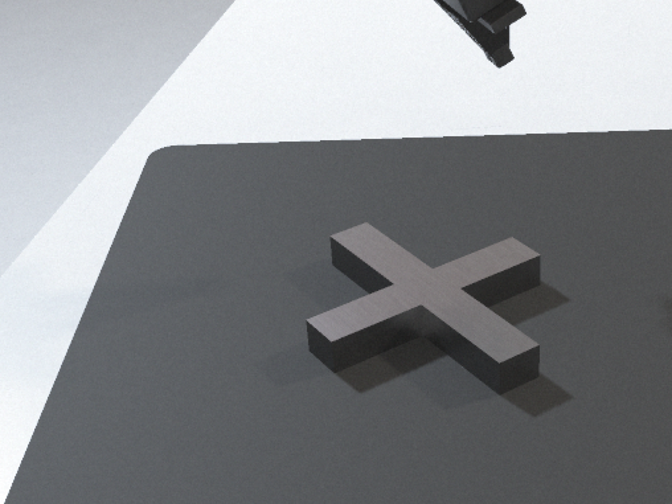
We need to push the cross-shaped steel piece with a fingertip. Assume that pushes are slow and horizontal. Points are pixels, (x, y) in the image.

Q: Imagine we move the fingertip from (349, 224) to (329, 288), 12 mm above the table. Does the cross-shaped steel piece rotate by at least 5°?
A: Yes.
